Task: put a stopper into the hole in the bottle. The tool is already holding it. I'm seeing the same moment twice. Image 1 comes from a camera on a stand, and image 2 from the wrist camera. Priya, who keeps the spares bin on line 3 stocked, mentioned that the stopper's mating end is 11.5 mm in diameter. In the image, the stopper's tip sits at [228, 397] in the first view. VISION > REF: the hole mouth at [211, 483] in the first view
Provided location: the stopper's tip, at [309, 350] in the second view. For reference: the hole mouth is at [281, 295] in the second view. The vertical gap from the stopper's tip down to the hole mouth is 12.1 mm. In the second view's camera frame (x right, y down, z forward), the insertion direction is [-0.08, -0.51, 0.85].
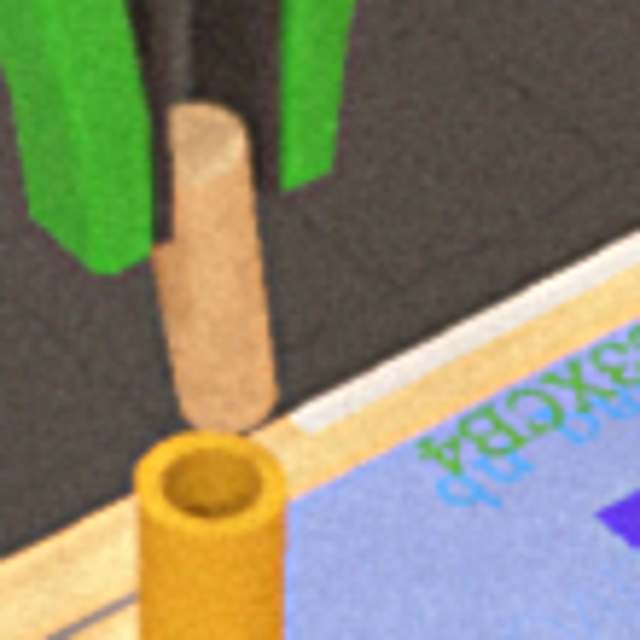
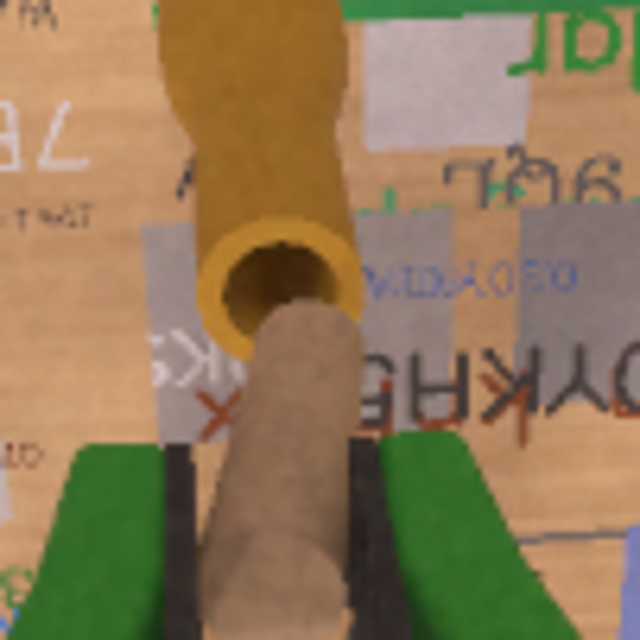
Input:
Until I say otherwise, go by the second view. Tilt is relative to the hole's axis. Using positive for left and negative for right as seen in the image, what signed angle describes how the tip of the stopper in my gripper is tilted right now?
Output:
-8.2°

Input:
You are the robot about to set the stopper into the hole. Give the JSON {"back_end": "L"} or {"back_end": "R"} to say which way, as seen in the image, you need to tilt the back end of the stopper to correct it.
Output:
{"back_end": "R"}

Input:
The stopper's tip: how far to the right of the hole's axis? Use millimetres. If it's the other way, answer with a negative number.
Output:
2.2

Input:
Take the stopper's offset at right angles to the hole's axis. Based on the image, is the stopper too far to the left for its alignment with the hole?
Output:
No

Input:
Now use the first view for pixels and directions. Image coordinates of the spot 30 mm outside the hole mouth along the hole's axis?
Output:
[214, 286]

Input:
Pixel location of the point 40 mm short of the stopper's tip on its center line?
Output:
[189, 146]

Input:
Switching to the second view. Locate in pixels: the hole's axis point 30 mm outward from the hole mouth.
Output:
[297, 446]

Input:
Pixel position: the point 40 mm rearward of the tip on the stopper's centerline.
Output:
[268, 591]

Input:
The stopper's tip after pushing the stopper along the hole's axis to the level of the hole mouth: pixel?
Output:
[302, 294]

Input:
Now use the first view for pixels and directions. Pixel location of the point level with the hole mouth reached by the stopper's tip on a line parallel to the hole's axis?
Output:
[226, 475]
